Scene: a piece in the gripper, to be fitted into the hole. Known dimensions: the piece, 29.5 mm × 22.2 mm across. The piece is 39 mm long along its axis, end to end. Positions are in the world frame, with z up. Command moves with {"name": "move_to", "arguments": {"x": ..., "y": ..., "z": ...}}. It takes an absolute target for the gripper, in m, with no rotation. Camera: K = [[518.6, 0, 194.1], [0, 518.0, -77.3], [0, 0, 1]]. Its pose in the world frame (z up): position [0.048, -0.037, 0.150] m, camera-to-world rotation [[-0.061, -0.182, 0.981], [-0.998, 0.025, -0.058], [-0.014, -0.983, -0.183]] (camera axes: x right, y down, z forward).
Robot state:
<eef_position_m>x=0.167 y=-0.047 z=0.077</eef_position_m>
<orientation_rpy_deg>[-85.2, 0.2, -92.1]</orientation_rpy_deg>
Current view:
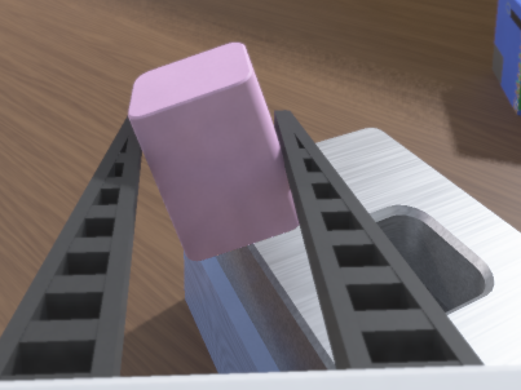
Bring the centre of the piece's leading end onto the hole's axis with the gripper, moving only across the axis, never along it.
{"name": "move_to", "arguments": {"x": 0.158, "y": -0.084, "z": 0.077}}
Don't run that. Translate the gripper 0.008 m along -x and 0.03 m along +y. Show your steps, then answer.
Now at x=0.167 y=-0.047 z=0.077
Move by x=-0.008 y=0.030 z=0.000
x: 0.167 - 0.008 = 0.159
y: -0.047 + 0.030 = -0.017
z: 0.077 + 0.000 = 0.077
Answer: {"name": "move_to", "arguments": {"x": 0.159, "y": -0.017, "z": 0.077}}
